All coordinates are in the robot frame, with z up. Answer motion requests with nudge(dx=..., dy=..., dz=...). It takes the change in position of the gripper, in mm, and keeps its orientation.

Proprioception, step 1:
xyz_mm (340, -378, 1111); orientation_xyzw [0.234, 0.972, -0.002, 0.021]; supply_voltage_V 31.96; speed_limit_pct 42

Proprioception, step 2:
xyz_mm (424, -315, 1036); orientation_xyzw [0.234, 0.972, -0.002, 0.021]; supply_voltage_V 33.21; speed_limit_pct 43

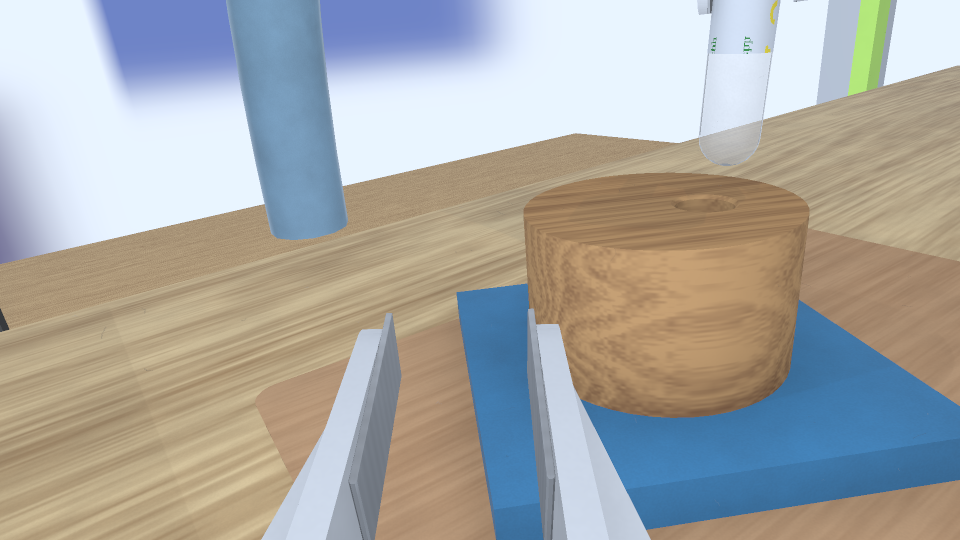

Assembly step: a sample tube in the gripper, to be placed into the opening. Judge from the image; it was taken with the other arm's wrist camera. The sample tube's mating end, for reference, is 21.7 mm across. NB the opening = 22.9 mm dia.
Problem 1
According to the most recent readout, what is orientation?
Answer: [0.234, 0.972, -0.002, 0.021]
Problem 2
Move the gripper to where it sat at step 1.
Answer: nudge(dx=-84, dy=-63, dz=75)
